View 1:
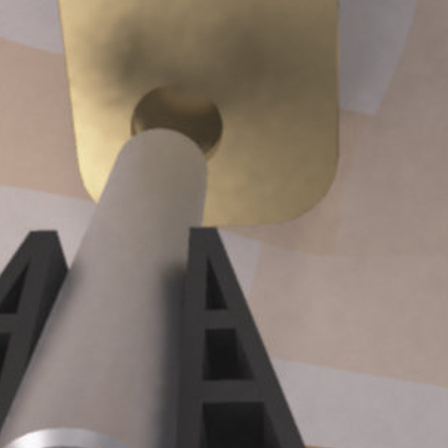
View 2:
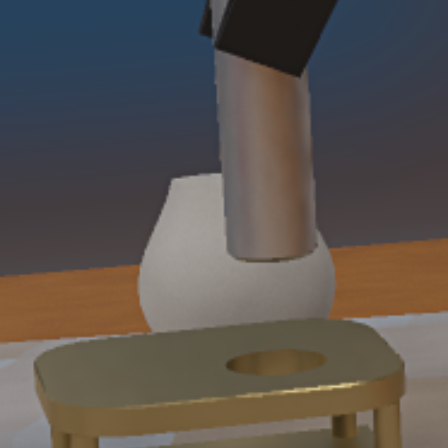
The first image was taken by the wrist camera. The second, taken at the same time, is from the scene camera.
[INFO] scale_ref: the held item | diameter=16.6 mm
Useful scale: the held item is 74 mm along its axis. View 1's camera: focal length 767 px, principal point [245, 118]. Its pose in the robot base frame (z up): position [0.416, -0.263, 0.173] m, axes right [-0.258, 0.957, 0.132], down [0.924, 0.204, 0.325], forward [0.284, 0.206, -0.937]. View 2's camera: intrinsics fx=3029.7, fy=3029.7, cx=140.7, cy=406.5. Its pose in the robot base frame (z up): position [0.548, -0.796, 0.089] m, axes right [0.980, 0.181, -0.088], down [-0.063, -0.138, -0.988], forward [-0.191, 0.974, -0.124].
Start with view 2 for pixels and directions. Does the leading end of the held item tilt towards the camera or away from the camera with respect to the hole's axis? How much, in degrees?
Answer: 0°
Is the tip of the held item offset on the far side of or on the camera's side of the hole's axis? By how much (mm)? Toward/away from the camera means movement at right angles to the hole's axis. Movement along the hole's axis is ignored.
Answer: camera's side, 0.8 mm
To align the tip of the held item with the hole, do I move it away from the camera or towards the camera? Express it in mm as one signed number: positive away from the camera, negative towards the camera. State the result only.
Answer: 0.8
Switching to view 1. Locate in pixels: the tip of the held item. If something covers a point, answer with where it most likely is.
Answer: [161, 170]
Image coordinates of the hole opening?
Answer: [176, 128]
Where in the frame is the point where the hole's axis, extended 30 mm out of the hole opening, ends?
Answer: [160, 191]
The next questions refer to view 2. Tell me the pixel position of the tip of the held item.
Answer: [272, 253]
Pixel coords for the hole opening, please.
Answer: [276, 362]
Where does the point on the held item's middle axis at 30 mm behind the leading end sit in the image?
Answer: [262, 91]
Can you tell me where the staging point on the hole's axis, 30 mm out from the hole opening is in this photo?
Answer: [266, 203]
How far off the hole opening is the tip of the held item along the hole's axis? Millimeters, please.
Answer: 20.7 mm
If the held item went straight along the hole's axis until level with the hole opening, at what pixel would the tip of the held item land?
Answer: [279, 363]
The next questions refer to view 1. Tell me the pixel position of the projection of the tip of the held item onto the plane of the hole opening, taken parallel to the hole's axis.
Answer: [172, 130]
